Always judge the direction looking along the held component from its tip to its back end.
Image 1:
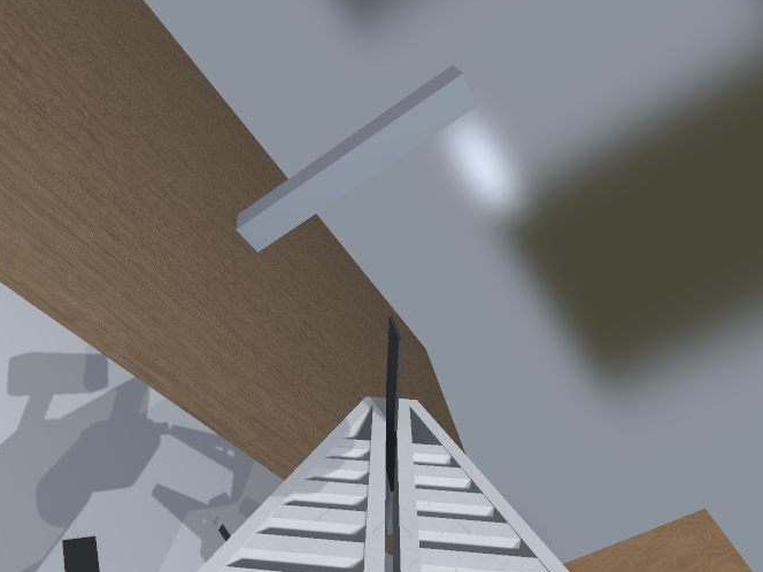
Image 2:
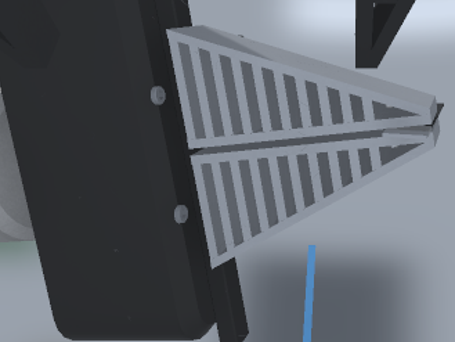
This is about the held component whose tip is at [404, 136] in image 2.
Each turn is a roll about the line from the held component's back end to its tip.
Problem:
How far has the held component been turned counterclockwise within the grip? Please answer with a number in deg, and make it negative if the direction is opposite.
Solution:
-8
